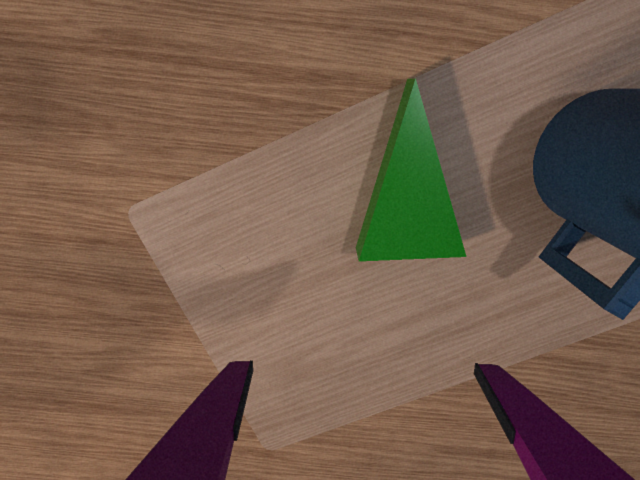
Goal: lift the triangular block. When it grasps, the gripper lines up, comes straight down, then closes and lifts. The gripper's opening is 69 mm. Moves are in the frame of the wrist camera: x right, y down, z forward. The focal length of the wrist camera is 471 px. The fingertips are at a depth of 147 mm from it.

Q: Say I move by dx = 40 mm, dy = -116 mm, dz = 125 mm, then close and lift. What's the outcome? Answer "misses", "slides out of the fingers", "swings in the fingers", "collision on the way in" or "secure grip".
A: secure grip
